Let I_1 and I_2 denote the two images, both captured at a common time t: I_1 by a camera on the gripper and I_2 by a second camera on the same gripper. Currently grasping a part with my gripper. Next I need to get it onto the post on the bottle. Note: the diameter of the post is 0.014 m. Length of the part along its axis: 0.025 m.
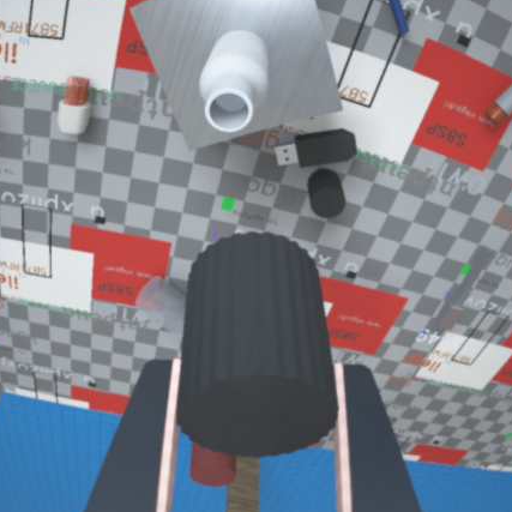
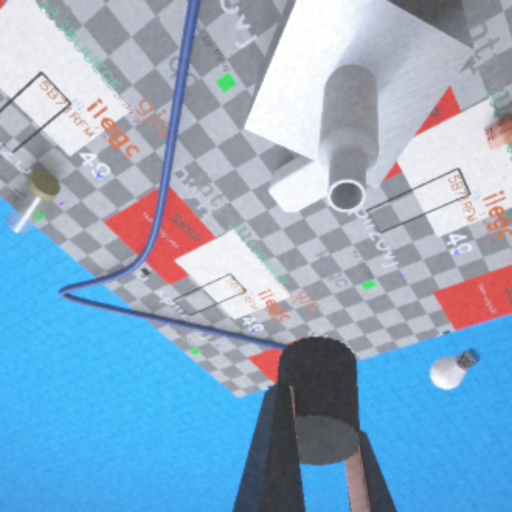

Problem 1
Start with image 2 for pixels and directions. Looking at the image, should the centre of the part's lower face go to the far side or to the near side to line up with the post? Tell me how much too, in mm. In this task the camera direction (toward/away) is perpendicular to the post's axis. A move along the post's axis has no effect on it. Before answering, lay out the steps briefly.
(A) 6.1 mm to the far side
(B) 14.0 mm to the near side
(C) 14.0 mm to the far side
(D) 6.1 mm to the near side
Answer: Image 2: leading end at (317, 363), post at (346, 196)
Image 1: leading end at (253, 282), post at (228, 111)
Let g be the gap along the axis, d the offset away from image 2's camera, and s the offset to the right in image 2
s ≈ -6.2 mm
In image 2 it looks 42.0 mm out along the axis: 0.58 g + 0.82 d + 0.02 s = 42.0
In image 1 it looks 25.3 mm out along the axis: 0.33 g - 0.54 d + 0.77 s = 25.3
Solving: g = 81.2 mm, d = -6.1 mm
Answer: A
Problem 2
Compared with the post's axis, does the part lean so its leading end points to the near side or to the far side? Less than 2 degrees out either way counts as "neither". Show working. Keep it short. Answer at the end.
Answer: If it were straight, the part would be seen about 52° from end-on
It's seen about 47° from end-on
Its rear end leans 52 - 47 = 5° to the near side, so its leading end points to the far side
Answer: far side
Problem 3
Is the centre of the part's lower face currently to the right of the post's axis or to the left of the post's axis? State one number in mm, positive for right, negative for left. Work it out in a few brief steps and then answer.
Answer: Leading end at (317, 363), post at (346, 196)
Gap along the axis ≈ 81.6 mm
Pushed straight on, it lands at (329, 181)
Its miss has a component of 17.6 px left
Scale that way ≈ 2.82 px/mm
Offset = 17.6 / 2.82 = 6.2 mm
Answer: -6.2
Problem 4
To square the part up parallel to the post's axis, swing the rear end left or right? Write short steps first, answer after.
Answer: Leading end at (317, 363)
20 mm back along its center line: (316, 425)
If it were straight, that would be at (312, 429)
The difference has a component of 3.1 px right
At about 4.17 px/mm, that's 3.1 / 4.17 = 0.7 mm
Its rear end leans asin(0.7 / 20) = 2° that way, so its leading end points left
Answer: left
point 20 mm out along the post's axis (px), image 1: (224, 135)
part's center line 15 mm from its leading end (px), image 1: (256, 358)
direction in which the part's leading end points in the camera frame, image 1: [-0.03, -0.80, 0.60]
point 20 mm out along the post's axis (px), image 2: (345, 232)
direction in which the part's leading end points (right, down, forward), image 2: [0.08, -0.74, 0.67]
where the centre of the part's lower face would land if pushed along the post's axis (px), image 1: (258, 111)
